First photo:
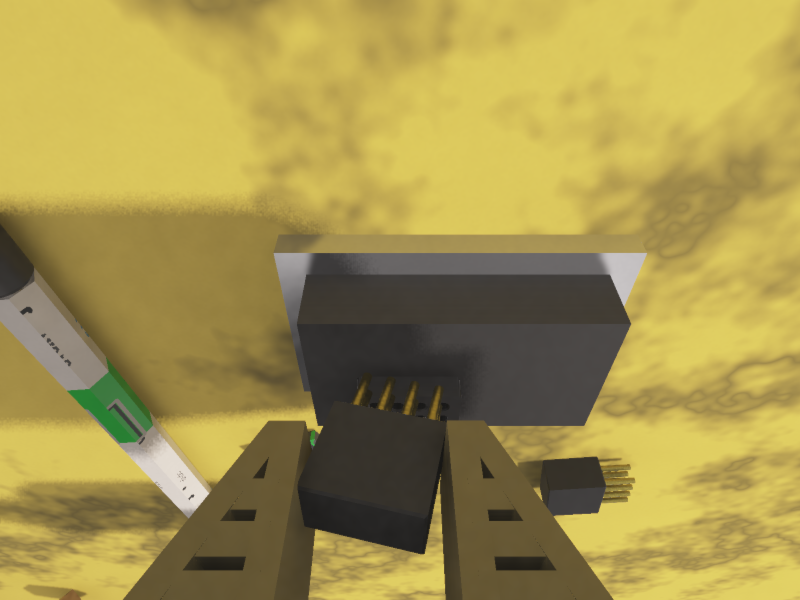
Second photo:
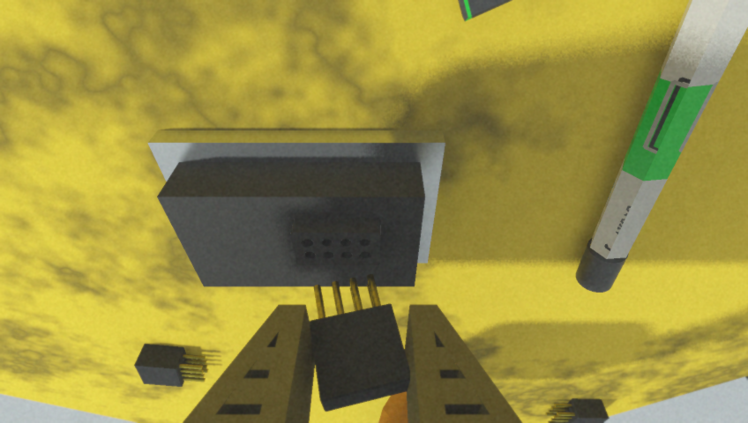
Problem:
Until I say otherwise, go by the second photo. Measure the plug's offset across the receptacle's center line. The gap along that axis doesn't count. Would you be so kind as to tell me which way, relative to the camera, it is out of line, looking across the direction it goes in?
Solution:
Away from the camera

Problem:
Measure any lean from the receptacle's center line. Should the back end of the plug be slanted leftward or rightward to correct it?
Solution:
It should be slanted leftward.

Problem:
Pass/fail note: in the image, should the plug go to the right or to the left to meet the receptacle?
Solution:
To the left

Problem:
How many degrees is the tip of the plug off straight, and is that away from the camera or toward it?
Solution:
7°, toward the camera

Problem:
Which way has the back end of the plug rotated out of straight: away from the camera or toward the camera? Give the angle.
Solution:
Away from the camera, 7°
